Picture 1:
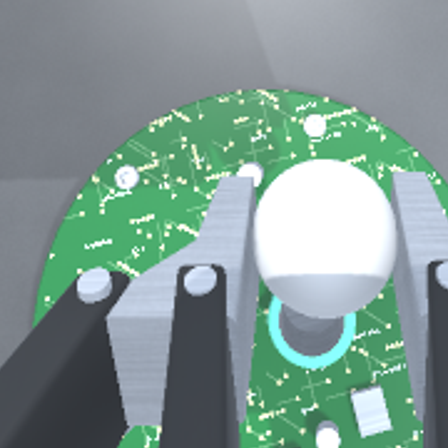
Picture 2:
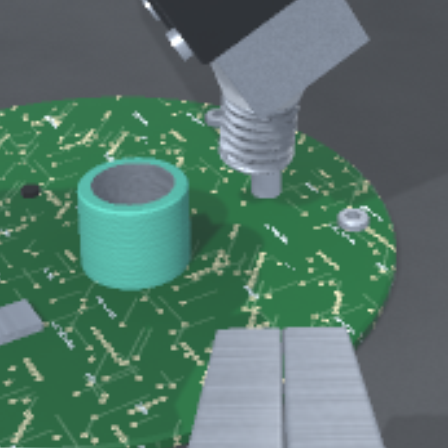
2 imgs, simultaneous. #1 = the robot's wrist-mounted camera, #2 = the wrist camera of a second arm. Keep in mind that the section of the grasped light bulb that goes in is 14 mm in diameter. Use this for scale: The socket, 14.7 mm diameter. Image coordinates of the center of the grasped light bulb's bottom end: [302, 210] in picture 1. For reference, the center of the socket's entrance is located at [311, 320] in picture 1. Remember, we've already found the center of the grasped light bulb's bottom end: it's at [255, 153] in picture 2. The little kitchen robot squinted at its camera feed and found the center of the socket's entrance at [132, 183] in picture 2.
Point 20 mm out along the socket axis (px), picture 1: [310, 357]
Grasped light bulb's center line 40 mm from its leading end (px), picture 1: [334, 246]
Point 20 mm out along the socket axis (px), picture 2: [128, 79]
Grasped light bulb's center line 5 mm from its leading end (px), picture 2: [257, 130]
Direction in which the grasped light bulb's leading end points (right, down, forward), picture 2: [-0.06, 0.89, 0.45]
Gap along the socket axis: 1.2 mm
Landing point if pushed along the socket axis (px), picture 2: [255, 159]
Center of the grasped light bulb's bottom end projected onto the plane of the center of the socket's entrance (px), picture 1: [302, 209]
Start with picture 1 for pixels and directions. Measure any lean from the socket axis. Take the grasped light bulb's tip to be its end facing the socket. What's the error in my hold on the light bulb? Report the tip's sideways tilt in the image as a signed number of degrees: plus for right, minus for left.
-9.2°
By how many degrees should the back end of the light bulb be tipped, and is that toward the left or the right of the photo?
9.2°, toward the left.
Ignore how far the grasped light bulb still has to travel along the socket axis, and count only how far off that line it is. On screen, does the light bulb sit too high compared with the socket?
Yes
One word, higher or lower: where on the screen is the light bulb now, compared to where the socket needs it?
higher
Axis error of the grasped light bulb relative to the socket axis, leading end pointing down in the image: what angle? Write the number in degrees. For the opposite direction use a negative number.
1.5
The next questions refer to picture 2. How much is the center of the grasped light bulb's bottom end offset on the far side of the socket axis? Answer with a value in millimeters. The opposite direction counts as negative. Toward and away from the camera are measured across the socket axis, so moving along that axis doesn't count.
7.4
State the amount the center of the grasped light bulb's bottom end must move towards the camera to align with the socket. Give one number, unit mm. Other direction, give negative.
7.4
